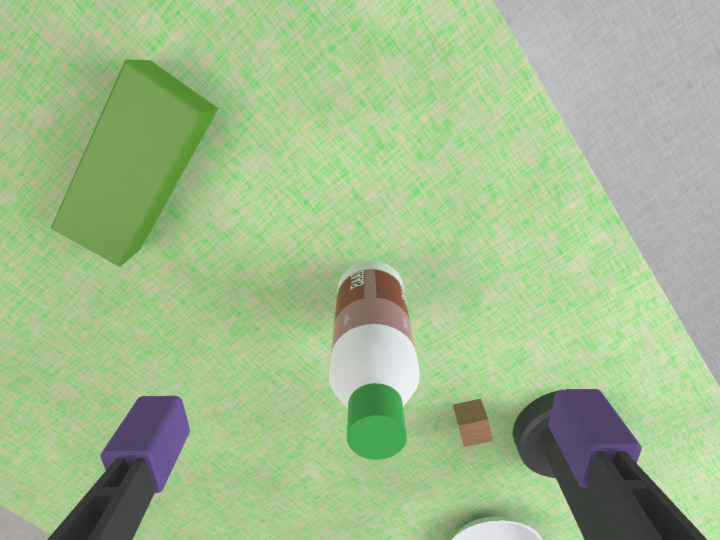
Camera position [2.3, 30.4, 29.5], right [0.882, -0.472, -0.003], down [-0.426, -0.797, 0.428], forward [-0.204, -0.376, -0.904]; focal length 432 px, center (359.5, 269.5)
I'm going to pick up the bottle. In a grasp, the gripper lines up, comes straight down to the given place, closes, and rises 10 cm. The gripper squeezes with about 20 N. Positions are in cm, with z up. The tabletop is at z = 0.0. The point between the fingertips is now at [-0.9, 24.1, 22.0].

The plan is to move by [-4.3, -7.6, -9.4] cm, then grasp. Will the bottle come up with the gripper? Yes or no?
Yes

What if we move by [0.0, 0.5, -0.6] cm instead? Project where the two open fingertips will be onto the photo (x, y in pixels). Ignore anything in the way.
[184, 381] and [534, 376]

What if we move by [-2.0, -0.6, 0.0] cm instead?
[134, 460] and [475, 455]

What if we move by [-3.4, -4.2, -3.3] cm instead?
[219, 461] and [455, 458]
